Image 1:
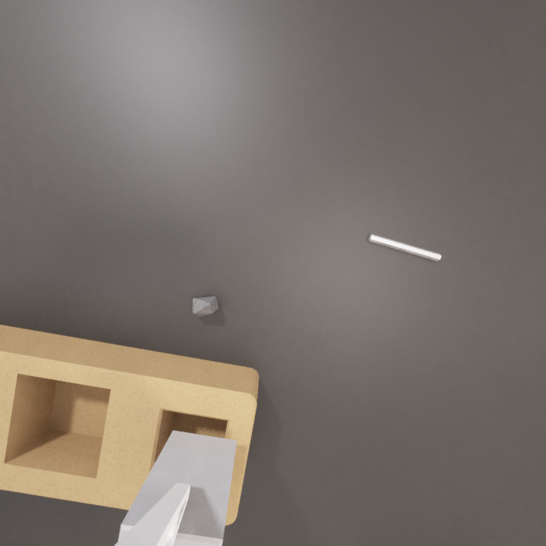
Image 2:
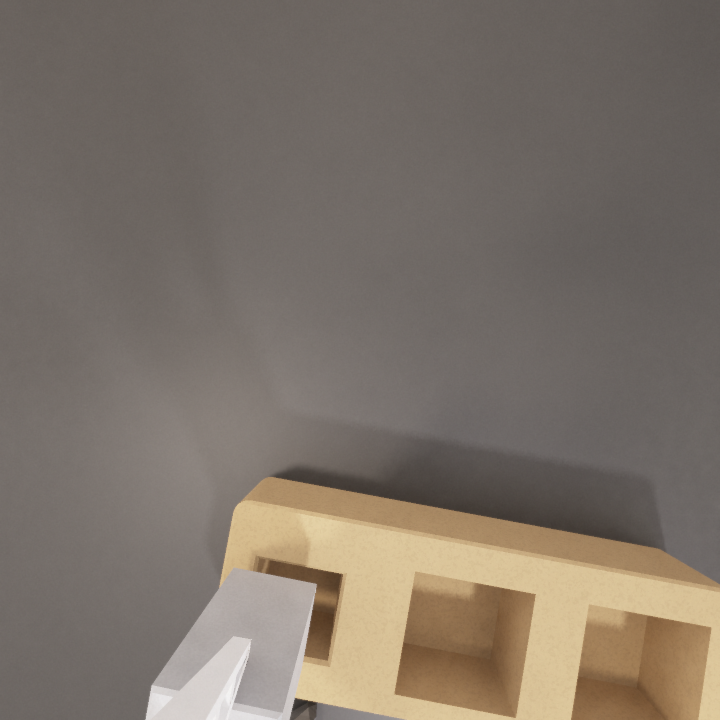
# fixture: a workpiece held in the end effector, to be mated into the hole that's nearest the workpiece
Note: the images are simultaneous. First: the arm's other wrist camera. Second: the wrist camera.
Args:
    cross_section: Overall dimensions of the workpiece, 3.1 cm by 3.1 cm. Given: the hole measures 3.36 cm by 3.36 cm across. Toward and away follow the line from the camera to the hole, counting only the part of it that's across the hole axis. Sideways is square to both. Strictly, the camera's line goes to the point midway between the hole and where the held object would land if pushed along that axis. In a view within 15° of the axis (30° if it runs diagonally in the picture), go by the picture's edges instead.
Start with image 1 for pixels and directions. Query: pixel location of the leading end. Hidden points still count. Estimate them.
(199, 466)

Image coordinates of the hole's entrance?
(189, 448)

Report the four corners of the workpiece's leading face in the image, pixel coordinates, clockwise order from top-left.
(175, 431), (235, 440), (224, 500), (164, 491)

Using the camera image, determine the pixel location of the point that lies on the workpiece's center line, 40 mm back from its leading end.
(177, 536)

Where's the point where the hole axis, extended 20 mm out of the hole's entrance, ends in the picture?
(178, 475)

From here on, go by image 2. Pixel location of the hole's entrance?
(292, 611)

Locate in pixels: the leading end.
(268, 616)

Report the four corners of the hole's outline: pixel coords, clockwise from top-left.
(258, 559), (343, 575), (327, 663), (242, 646)

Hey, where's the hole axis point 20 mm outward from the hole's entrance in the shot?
(282, 644)

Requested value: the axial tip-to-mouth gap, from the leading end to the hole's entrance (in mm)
9 mm

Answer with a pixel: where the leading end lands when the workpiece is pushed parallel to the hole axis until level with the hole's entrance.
(273, 602)

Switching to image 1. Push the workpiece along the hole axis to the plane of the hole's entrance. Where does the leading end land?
(203, 454)

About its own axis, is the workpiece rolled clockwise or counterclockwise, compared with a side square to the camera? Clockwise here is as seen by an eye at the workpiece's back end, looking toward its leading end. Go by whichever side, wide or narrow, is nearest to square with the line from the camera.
counterclockwise

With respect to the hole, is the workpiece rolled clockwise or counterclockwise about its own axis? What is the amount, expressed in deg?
0 deg

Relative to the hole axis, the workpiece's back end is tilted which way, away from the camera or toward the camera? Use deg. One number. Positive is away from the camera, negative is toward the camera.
-2

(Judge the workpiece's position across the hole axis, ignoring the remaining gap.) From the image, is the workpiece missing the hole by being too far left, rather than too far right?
No

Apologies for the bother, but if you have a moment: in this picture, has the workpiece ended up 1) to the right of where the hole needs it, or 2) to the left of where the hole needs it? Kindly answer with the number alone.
1

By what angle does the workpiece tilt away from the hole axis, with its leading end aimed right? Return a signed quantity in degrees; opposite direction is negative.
-1
